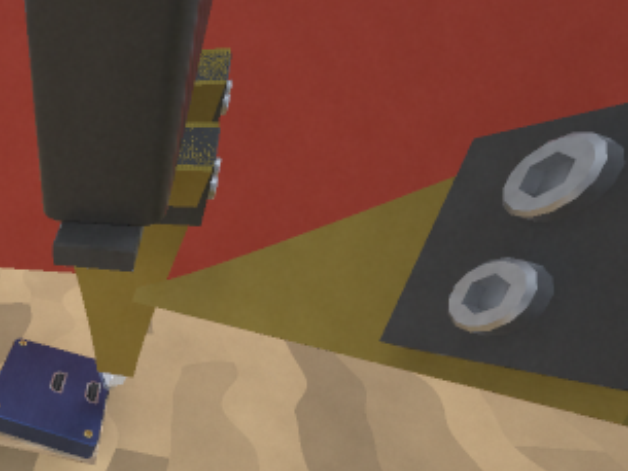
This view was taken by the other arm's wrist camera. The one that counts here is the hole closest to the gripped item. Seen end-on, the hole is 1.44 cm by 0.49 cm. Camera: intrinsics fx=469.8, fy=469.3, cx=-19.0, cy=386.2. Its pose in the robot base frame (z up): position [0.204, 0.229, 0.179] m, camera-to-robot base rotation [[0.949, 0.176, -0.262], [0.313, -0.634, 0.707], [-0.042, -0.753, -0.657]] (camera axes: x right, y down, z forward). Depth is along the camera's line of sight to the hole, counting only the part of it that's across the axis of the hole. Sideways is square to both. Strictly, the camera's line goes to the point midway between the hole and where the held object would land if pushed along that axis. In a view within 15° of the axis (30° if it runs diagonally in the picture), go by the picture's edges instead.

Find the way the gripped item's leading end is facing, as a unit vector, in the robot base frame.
[-0.14, 0.29, -0.95]
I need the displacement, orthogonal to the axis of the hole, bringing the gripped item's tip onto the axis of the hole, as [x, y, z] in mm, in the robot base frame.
[-3.9, -1.2, 0.6]
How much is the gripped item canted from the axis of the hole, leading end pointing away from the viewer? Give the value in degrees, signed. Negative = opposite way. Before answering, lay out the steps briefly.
Leading end at [105, 379]
10 mm back along its center line: [109, 368]
If it were straight, that would be at [110, 364]
The difference has a component of 3.6 px toward the viewer
At about 1.23 px/mm, that's 3.6 / 1.23 = 2.9 mm
Its back end leans asin(2.9 / 10) = 17° that way, so its leading end points away from the viewer
Answer: 17
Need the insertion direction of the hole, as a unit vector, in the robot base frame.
[-0.15, 0.00, -0.99]
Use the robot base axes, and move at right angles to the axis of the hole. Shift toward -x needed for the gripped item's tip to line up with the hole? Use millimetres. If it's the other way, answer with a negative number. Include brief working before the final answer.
Move to the right ≈ -3.8 mm, along [0.98, -0.09, -0.15]
Move away from the viewer ≈ -1.6 mm, along [0.09, 1.00, -0.01]
x: -3.8 × 0.98 + -1.6 × 0.09 = -3.9 mm
Answer: 3.9
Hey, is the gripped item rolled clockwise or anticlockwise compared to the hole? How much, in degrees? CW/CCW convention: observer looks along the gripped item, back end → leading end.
Unclear from this view: probably between 8° anticlockwise and 36° anticlockwise. I'd look again from closer, or from another side.
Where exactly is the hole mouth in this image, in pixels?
[92, 391]
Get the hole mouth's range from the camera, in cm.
25.4 cm
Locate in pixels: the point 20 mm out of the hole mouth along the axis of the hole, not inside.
[103, 363]
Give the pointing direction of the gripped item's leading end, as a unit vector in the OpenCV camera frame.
[0.00, 0.50, 0.86]
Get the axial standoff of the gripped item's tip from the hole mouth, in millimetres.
9.4 mm
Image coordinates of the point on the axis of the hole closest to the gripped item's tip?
[97, 378]
